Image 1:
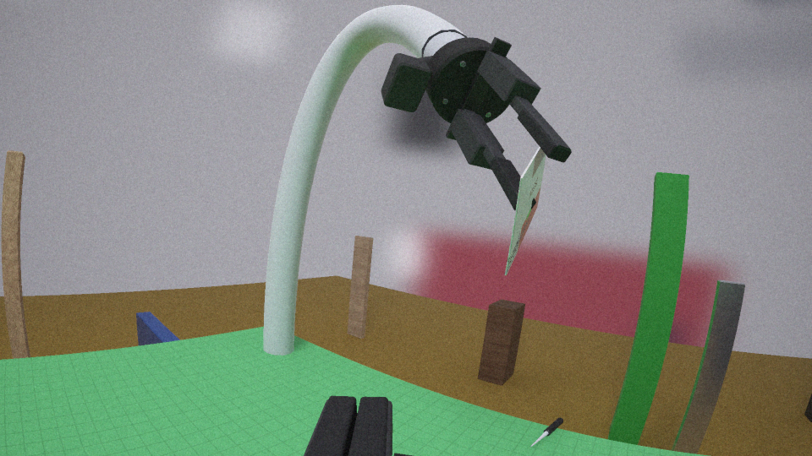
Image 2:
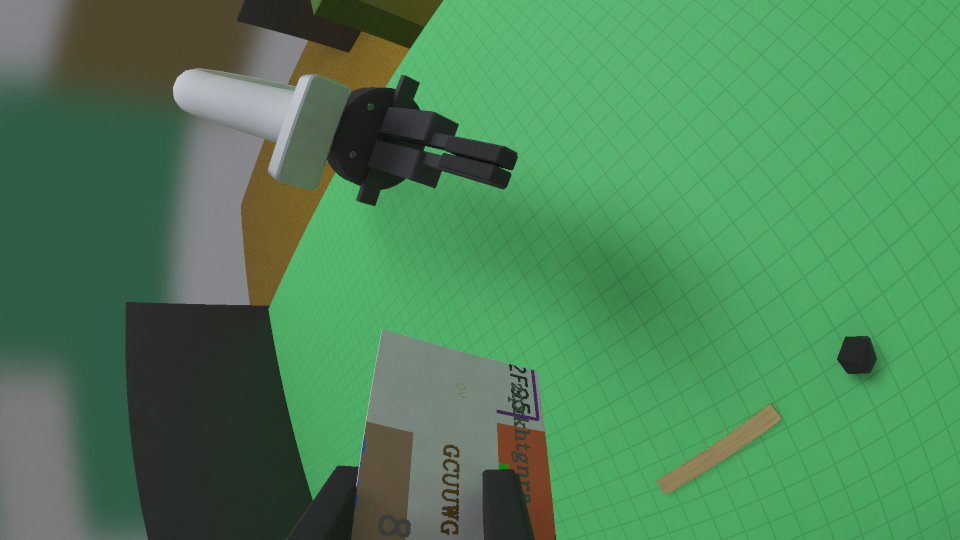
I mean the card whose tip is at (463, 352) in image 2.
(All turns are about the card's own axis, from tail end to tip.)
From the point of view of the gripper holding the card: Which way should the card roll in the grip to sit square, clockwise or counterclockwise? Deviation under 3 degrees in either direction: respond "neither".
counterclockwise
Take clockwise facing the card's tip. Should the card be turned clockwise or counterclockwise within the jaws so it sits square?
clockwise
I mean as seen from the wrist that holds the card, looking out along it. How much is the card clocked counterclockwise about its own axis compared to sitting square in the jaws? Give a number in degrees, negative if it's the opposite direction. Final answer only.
-24
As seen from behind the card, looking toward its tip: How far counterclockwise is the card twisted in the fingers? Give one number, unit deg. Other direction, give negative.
-24
